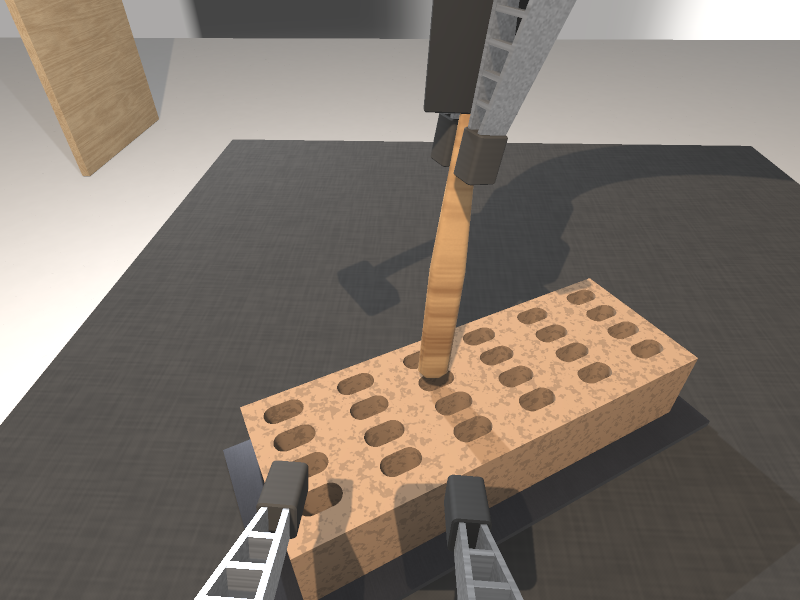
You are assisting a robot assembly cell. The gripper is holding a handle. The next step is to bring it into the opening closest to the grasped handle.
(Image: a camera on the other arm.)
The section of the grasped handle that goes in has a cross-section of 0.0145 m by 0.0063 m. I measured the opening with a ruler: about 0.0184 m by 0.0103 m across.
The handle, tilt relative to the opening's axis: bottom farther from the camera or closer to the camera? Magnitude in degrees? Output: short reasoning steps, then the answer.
Bottom at (432, 375)
50 mm back along its center line: (444, 293)
If it were straight, that would be at (436, 293)
The difference has a component of 0.5 px farther from the camera
At about 1.5 px/mm, that's 0.5 / 1.5 = 0.3 mm
Its upper end leans asin(0.3 / 50) = 0° that way
So: 0 degrees
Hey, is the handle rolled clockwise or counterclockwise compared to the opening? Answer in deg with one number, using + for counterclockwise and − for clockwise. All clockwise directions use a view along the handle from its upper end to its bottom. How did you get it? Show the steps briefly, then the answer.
Across its bottom, its midline runs from (423, 375) to (441, 375)
Matched to the opening, that would run from (424, 377) to (440, 372)
So it's rolled about 24° clockwise
So: -24
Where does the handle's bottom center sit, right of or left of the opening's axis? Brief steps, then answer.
Bottom at (432, 375), opening at (436, 380)
Gap along the axis ≈ 4.1 mm
Pushed straight in, it lands at (432, 380)
Its miss has a component of 4.3 px left
Scale that way ≈ 2.07 px/mm
Offset = 4.3 / 2.07 = 2.1 mm
So: left
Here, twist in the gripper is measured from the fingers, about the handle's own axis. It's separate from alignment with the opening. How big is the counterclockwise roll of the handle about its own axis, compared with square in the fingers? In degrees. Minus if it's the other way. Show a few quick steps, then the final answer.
Across its bottom, its midline runs from (423, 375) to (441, 375)
Square in the fingers, that would run from (424, 377) to (440, 372)
So it's rolled about 24° clockwise
So: -24
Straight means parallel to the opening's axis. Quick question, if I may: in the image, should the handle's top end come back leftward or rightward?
It should come back 4° leftward.
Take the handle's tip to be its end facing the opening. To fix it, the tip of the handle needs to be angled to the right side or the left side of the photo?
It needs to be angled to the right side.
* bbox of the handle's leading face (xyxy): [423, 372, 441, 378]
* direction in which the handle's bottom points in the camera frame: [-0.06, 0.77, 0.63]
